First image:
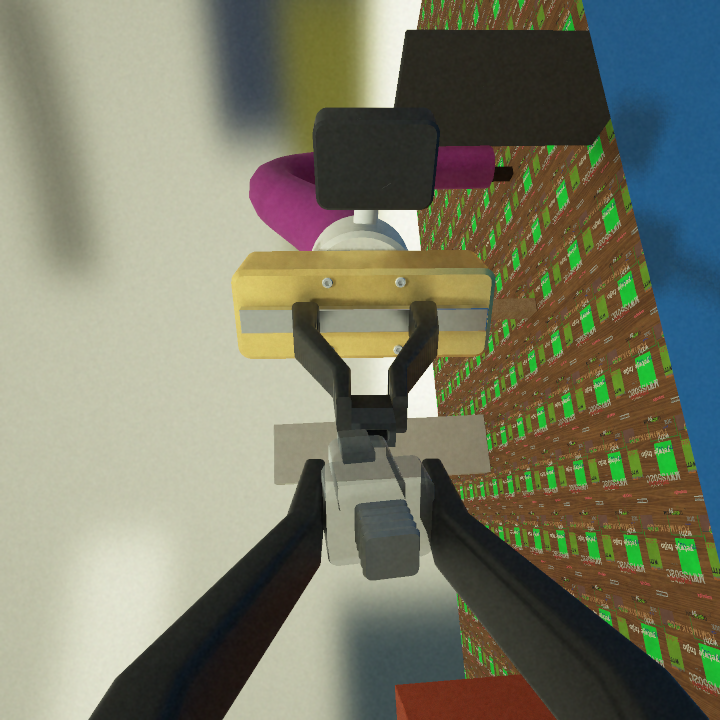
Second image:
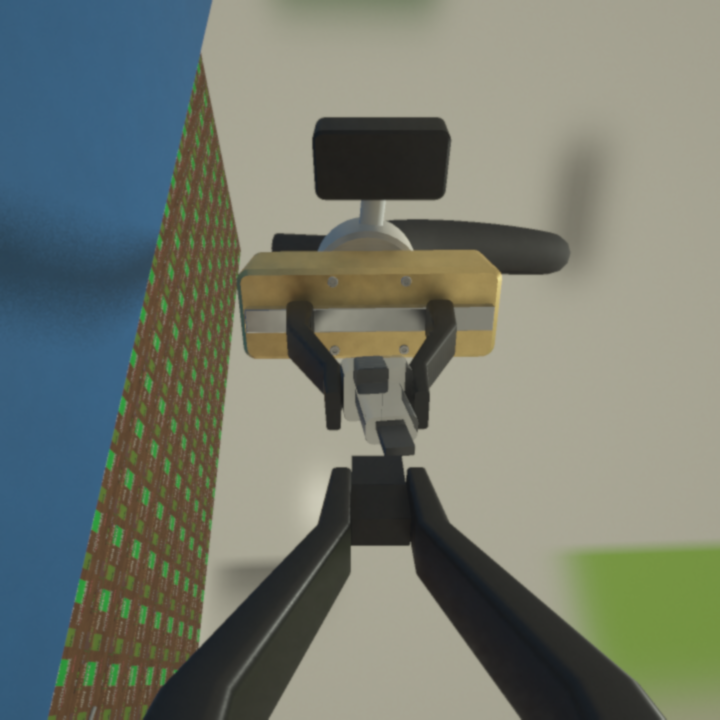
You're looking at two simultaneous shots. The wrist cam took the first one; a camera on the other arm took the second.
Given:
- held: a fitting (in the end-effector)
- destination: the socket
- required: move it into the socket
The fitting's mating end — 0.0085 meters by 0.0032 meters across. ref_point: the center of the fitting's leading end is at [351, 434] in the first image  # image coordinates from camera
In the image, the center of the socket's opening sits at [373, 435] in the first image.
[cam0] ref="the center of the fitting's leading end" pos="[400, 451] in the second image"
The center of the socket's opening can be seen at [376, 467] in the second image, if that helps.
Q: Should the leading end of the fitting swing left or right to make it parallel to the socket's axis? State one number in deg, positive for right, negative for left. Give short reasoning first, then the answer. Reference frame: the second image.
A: Leading end at [400, 451]
50 mm back along its center line: [369, 372]
If it were straight, that would be at [388, 372]
The difference has a component of 18.9 px left
At about 2.79 px/mm, that's 18.9 / 2.79 = 6.8 mm
Its rear end leans asin(6.8 / 50) = 8° that way, so its leading end points right
Final answer: -8
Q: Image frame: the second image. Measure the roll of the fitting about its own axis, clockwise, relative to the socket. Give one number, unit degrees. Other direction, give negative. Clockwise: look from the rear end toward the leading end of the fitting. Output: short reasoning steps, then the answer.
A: Across its leading end, its midline runs from [385, 452] to [414, 450]
Matched to the socket, that would run from [385, 453] to [414, 450]
So it's rolled about 1° counterclockwise
Final answer: -1
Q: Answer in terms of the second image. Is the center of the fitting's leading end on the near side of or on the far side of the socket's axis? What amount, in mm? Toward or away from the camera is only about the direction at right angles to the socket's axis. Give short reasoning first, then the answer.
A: The second image: leading end at [400, 451], socket at [376, 467]
The first image: leading end at [351, 434], socket at [373, 435]
Let g be the gap along the axis, d the offset away from the second image's camera, and s the offset to the right in the second image
s ≈ 6.8 mm
In the second image it looks 3.8 mm out along the axis: 0.59 g - 0.81 d + 0.03 s = 3.8
In the first image it looks -0.9 mm out along the axis: 0.43 g + 0.88 d - 0.19 s = -0.9
Solving: g = 4.0 mm, d = -1.5 mm
Final answer: near side, 1.5 mm
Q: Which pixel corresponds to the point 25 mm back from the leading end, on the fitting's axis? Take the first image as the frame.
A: [366, 478]
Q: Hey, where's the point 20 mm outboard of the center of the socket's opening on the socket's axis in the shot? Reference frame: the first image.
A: [377, 468]
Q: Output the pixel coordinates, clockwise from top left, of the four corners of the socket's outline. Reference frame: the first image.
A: [358, 430], [388, 430], [388, 440], [359, 440]
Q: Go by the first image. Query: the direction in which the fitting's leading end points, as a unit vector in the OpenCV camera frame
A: [-0.16, -0.28, 0.95]
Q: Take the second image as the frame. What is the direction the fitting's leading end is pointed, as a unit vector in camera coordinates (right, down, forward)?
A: [0.15, 0.40, -0.90]
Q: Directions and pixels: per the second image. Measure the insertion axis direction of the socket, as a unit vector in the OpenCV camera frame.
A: [0.01, 0.41, -0.91]
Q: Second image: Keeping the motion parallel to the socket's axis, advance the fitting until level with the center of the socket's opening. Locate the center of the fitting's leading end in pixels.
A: [401, 460]
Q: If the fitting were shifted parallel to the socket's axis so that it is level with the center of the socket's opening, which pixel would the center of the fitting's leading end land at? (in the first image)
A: [351, 429]
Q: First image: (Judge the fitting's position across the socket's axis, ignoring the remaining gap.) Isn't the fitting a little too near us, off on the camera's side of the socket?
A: Yes
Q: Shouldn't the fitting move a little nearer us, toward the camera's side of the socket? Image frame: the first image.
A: No
